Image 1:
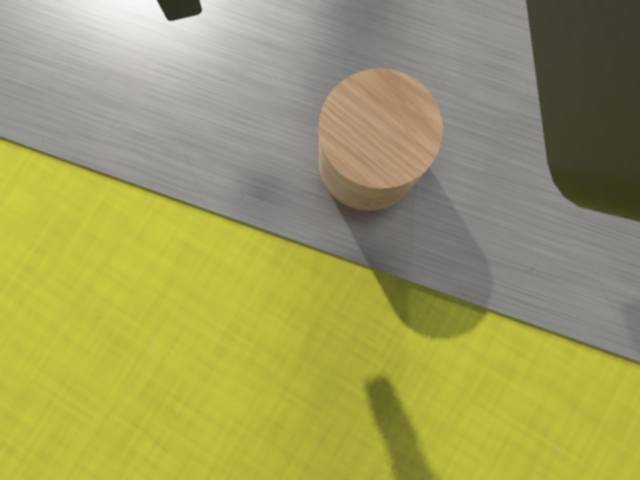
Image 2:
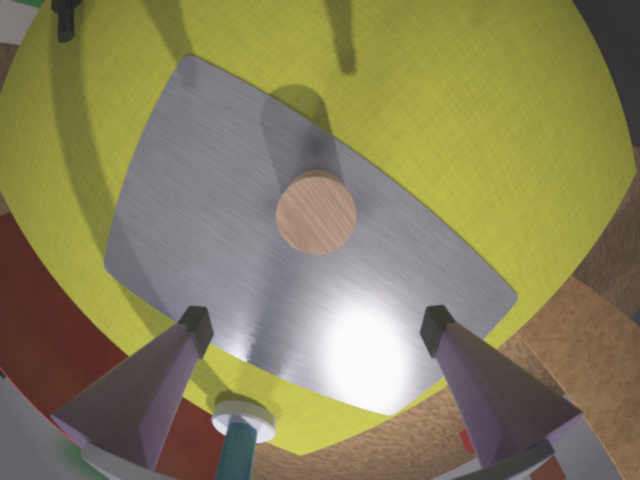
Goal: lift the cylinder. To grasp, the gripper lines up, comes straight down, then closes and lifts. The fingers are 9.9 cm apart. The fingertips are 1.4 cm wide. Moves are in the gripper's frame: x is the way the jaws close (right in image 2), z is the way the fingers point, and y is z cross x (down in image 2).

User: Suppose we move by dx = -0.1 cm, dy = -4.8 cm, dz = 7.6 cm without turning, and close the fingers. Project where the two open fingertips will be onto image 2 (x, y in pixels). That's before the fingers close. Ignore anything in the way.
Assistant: (240, 190) and (389, 190)

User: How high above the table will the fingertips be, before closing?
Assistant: 2.5 cm

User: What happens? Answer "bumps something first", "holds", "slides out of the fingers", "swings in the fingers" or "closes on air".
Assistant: holds

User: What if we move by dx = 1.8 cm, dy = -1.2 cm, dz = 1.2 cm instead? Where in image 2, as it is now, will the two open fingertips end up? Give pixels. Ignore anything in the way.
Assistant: (249, 288) and (450, 284)

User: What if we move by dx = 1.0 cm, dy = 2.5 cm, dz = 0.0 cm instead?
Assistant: (239, 360) and (429, 355)

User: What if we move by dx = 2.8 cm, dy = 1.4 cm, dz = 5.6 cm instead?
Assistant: (284, 289) and (428, 286)

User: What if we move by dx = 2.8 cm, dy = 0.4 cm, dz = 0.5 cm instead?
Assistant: (270, 323) and (463, 315)
